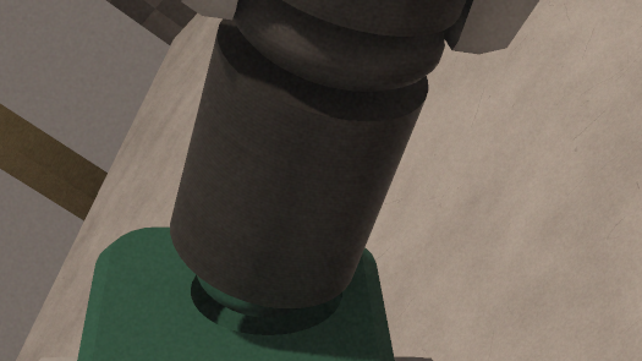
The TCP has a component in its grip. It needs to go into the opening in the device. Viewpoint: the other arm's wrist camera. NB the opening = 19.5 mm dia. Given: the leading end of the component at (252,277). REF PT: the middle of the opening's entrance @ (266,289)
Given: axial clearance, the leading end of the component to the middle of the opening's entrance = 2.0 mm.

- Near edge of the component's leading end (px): (249,315)
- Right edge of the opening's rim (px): (342,290)
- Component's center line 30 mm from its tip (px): (318,73)
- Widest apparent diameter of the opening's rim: 151 px
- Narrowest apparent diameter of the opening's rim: 86 px
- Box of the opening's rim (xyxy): [191, 249, 342, 334]
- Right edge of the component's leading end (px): (307,288)
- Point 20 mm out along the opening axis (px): (269,149)
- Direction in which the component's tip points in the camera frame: [-0.23, 0.70, 0.67]
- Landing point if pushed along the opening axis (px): (251,290)
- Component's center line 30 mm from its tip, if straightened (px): (254,52)
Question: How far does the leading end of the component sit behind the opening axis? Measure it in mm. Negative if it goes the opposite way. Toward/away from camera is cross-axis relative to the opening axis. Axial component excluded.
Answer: -0.2
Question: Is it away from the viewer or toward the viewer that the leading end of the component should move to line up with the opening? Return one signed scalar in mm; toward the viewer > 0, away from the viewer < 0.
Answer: -0.2
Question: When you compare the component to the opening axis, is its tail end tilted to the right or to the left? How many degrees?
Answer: Right, 13.5 degrees
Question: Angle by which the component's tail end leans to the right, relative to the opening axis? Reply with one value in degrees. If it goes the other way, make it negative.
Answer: +13.5
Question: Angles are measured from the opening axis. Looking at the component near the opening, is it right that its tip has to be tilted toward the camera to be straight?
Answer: Yes
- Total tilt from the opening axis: 15.0 degrees
